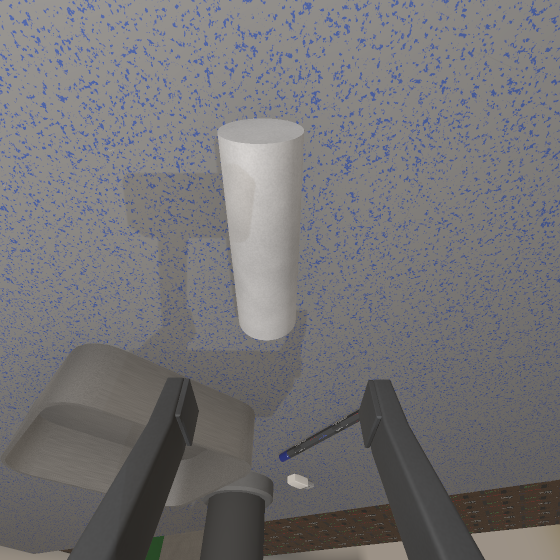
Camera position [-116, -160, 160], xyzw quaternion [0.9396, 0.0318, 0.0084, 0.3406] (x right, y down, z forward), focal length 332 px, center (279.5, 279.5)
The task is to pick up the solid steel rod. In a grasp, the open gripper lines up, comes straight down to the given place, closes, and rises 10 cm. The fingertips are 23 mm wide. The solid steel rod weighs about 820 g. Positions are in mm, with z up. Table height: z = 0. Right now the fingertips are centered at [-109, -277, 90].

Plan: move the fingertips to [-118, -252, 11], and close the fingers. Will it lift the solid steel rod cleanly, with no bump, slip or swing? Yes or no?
Yes

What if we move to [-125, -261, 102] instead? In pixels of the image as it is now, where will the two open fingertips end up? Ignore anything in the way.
[134, 400] and [332, 402]
